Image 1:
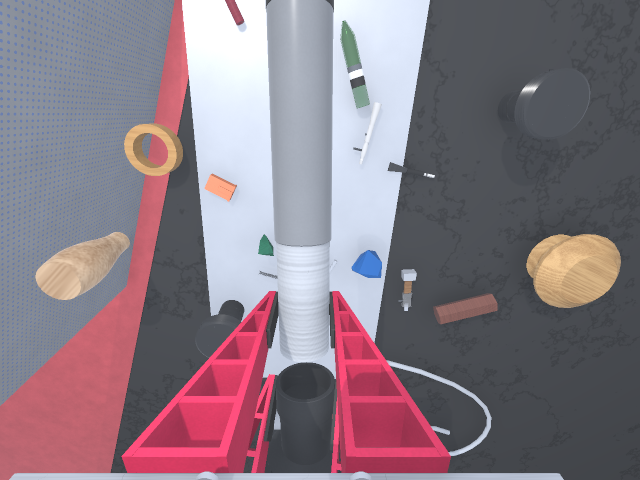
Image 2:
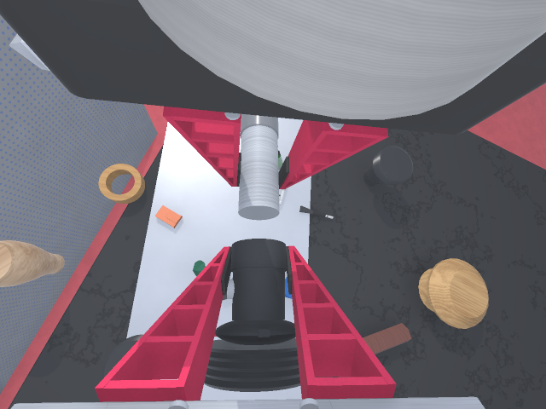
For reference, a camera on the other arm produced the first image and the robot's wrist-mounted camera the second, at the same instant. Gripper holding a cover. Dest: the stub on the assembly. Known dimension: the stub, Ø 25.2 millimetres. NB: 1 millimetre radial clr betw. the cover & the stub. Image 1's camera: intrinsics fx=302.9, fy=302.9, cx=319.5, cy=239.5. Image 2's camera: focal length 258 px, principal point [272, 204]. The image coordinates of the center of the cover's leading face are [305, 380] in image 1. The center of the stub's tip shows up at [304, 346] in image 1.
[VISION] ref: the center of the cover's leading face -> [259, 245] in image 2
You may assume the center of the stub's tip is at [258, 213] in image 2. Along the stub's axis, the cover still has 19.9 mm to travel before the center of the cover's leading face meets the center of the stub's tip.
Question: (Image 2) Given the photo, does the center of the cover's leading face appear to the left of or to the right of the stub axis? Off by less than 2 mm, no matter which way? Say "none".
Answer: none
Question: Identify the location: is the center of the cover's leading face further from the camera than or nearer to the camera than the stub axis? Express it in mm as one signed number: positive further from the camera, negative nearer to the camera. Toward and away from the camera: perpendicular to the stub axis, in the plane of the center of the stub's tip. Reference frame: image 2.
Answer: 0.1
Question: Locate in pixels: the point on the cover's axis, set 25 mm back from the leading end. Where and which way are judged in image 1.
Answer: [306, 419]
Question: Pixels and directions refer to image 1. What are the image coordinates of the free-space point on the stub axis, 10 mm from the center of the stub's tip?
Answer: [304, 364]
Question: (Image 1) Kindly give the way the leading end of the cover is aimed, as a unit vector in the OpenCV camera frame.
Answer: [0.00, -0.97, -0.23]
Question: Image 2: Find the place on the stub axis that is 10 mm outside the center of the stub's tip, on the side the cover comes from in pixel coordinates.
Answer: [258, 229]
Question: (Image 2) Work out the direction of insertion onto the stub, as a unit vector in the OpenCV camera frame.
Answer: [-0.01, -0.92, 0.38]
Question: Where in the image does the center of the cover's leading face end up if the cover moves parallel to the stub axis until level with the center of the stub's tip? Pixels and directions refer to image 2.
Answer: [259, 213]
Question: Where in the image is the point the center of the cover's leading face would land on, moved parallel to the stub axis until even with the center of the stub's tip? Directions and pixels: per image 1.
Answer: [305, 346]
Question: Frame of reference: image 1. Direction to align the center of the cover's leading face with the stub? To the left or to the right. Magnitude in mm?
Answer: 0.3 mm left
